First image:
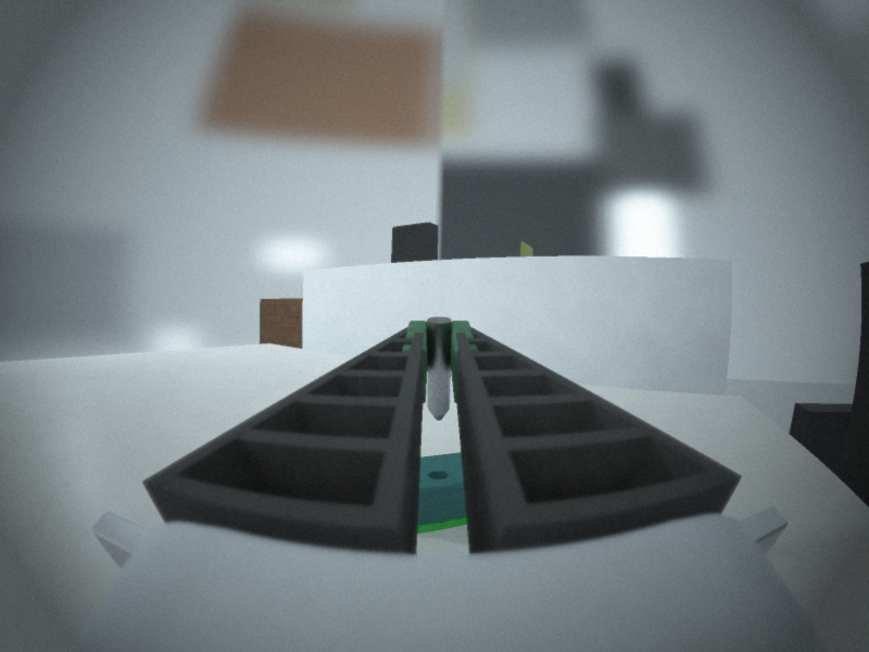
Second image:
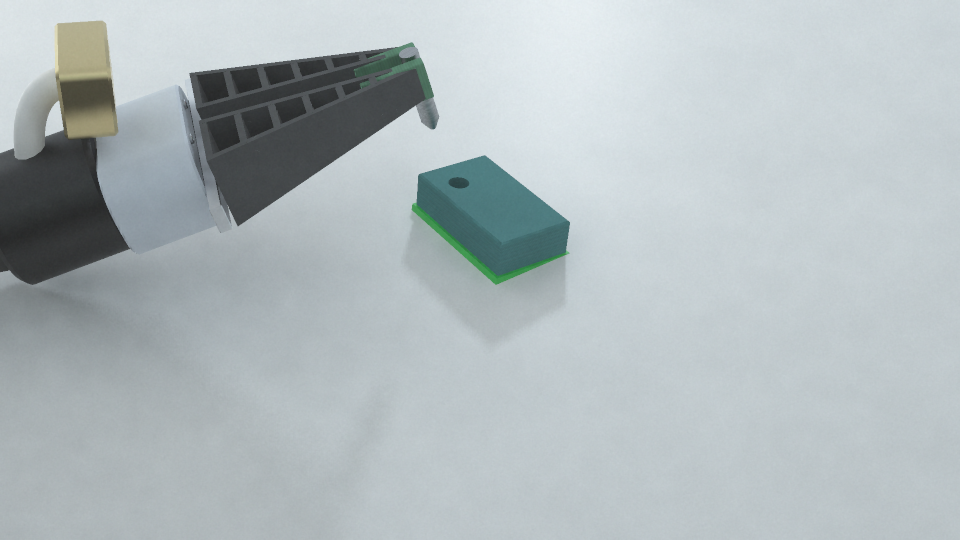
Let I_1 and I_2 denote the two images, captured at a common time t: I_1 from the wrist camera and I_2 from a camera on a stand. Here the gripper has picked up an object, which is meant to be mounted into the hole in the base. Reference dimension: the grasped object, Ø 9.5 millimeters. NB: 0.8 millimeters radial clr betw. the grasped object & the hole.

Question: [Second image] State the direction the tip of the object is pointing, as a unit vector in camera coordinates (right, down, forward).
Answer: [0.24, 0.74, 0.63]

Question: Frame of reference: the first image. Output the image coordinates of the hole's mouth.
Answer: (438, 474)

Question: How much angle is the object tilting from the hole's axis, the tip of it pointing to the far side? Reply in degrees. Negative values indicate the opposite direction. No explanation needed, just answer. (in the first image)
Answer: +19

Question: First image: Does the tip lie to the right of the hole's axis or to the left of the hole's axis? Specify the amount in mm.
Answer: 0 mm

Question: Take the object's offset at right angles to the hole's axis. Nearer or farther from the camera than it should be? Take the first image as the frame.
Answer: nearer

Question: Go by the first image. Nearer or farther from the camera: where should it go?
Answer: farther

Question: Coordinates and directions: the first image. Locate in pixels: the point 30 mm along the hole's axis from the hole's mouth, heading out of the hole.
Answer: (438, 417)

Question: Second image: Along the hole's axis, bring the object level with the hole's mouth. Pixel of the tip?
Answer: (429, 184)

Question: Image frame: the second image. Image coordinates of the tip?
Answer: (433, 127)

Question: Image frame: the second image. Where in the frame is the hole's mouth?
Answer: (458, 182)

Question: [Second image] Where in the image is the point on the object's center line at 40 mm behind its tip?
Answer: (411, 60)

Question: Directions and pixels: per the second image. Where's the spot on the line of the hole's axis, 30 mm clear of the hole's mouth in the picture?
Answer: (463, 132)

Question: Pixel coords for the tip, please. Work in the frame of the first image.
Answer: (438, 418)

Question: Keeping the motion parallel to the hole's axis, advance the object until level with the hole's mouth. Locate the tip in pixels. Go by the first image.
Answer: (438, 487)

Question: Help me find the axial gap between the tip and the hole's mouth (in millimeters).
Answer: 34 mm

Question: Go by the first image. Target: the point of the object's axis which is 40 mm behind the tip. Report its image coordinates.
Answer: (439, 331)
